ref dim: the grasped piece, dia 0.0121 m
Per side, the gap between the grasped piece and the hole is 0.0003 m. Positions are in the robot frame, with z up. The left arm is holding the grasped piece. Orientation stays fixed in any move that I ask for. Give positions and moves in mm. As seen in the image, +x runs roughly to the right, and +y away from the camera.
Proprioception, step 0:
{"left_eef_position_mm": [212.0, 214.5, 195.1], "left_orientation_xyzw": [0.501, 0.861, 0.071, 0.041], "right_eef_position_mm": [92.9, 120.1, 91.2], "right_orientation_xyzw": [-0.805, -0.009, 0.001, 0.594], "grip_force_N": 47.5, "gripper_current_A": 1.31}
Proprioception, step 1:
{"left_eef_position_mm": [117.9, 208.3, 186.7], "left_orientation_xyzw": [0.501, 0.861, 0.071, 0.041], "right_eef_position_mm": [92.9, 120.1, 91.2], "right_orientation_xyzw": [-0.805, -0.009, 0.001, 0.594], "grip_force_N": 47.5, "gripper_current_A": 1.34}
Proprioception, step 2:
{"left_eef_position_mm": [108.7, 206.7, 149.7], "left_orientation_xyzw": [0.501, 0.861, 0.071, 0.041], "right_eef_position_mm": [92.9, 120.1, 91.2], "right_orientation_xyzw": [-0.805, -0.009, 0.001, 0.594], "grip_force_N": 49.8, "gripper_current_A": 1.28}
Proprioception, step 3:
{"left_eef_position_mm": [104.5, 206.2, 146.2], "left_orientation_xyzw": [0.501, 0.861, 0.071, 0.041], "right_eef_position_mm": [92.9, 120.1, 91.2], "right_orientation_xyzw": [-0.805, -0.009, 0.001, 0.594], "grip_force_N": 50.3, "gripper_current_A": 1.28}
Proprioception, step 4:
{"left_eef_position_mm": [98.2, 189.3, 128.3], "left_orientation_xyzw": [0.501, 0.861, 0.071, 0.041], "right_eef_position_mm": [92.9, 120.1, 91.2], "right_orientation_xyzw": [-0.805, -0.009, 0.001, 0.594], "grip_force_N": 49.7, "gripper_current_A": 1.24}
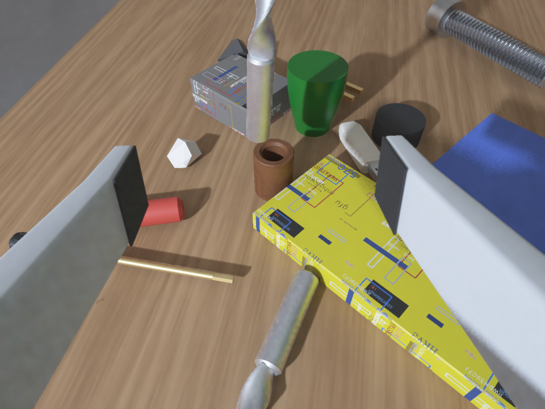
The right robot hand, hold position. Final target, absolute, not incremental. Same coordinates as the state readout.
[92.9, 120.1, 91.2]

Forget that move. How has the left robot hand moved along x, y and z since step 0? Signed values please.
[-113.8, -25.2, -66.8]

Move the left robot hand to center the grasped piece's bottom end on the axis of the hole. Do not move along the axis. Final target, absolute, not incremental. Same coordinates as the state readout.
[106.4, 189.9, 128.3]
